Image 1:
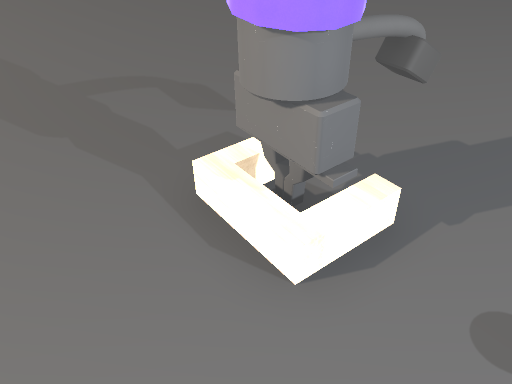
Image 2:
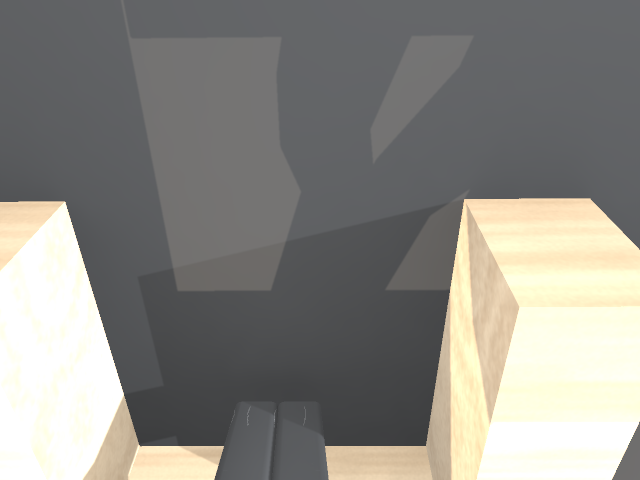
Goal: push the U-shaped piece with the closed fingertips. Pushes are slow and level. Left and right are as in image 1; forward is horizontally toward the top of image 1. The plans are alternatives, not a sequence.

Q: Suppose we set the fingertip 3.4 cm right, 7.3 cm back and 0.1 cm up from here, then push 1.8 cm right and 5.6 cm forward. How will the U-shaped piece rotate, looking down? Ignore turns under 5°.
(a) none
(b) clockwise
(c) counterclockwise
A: c

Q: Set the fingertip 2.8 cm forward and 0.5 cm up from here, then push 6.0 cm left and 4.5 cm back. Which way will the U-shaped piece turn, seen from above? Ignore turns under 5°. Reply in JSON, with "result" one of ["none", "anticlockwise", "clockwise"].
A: {"result": "anticlockwise"}

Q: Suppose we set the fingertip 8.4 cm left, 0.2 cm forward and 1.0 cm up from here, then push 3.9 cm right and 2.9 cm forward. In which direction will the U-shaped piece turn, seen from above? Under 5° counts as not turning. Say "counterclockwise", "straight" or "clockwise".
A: clockwise

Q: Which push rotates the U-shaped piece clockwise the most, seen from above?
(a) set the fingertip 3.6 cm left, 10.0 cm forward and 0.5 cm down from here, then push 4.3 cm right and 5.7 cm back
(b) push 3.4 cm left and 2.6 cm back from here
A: (a)

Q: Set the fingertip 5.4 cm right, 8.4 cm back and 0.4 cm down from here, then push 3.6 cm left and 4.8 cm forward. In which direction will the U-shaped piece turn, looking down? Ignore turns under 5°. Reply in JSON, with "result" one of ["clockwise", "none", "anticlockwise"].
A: {"result": "none"}

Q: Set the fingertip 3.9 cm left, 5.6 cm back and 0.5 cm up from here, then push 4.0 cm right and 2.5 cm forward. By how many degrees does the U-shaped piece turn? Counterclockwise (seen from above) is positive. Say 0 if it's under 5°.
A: 16
